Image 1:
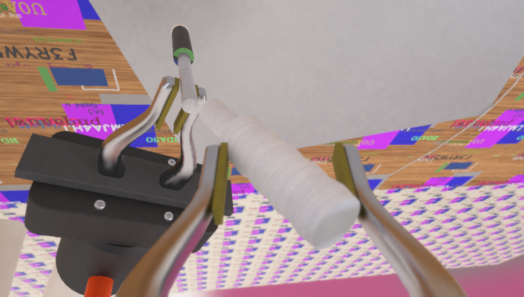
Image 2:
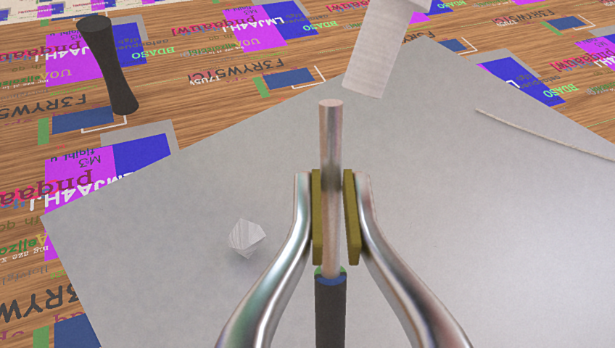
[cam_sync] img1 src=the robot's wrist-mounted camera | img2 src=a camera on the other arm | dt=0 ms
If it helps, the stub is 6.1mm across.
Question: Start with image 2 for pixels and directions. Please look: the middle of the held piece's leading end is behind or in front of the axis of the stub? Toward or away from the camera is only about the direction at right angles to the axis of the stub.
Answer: Behind
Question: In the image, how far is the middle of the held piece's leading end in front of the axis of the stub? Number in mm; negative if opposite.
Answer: -2.4
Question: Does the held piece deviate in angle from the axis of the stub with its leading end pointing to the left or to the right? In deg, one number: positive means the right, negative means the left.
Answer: -18
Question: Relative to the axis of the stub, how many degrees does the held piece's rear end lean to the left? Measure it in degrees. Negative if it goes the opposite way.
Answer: -18
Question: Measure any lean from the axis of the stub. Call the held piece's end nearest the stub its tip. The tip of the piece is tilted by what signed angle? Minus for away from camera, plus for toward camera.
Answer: +10°
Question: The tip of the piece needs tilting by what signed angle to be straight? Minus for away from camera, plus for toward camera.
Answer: -10°
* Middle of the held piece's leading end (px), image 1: [211, 110]
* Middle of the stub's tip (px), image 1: [190, 106]
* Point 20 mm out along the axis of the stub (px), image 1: [194, 133]
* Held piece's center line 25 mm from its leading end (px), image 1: [246, 142]
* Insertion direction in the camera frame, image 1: [-0.23, -0.54, 0.81]
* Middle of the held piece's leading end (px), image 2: [360, 92]
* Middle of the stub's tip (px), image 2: [331, 102]
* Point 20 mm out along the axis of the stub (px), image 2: [331, 15]
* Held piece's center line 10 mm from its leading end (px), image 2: [375, 52]
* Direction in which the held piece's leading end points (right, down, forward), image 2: [-0.30, 0.90, 0.32]
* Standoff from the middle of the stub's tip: 1.9 mm
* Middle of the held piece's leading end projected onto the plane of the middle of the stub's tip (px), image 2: [360, 99]
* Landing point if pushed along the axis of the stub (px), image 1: [210, 108]
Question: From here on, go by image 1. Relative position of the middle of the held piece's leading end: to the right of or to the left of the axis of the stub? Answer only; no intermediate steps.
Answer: Right
